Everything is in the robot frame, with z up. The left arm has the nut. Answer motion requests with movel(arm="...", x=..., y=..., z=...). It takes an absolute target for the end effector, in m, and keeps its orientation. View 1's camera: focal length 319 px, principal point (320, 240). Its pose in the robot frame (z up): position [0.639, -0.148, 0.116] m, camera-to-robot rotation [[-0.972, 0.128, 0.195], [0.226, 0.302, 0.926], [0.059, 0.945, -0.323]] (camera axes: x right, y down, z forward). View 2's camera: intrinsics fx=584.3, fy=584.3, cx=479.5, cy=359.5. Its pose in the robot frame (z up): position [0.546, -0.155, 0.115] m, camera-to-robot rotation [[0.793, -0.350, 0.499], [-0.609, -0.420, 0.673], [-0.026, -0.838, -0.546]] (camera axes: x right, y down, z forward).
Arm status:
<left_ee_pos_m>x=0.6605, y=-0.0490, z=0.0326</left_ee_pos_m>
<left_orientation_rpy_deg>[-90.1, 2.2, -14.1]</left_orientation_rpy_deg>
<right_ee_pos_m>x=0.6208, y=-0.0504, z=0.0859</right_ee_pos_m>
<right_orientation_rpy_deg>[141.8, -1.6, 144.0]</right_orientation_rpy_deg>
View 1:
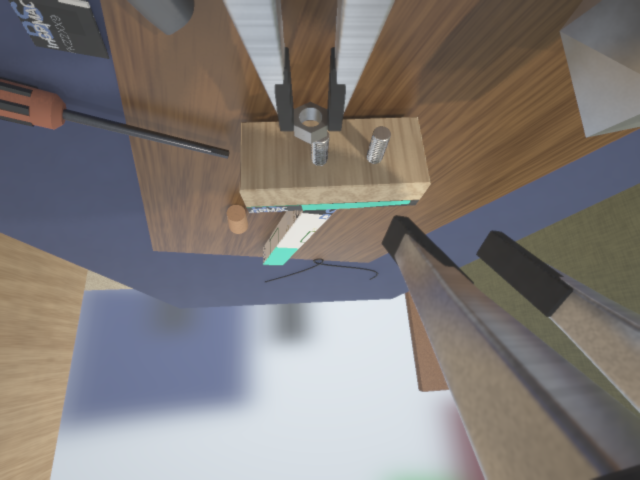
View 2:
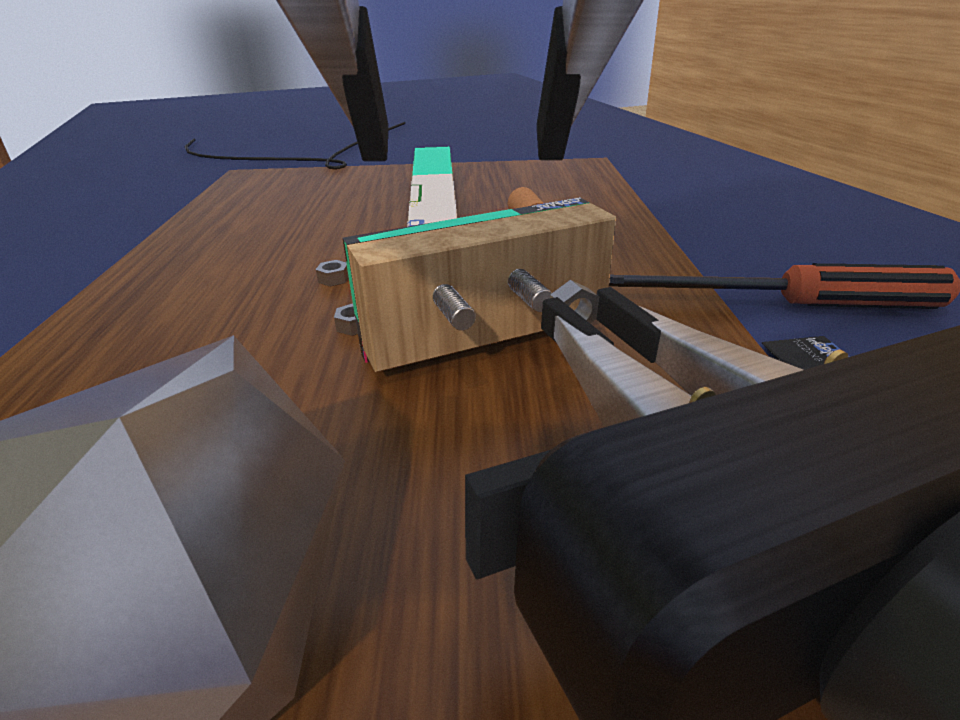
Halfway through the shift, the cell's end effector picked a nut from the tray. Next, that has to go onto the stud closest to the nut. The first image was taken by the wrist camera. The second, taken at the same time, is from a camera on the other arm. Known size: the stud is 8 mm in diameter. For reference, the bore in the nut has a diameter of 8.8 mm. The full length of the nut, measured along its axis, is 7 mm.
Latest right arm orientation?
[141.8, -1.6, 144.0]

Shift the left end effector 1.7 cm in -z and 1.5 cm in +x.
movel(arm="left", x=0.6755, y=-0.0490, z=0.0156)
